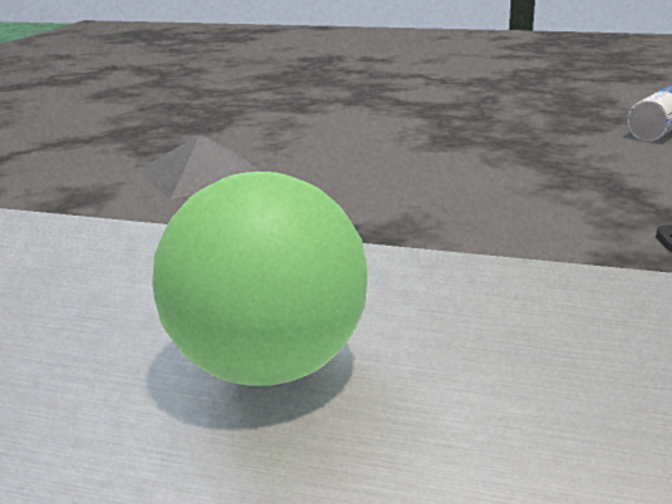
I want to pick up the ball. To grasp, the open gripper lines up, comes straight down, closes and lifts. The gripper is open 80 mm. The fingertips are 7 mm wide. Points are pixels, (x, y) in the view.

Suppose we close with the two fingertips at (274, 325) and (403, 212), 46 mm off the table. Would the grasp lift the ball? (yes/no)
no
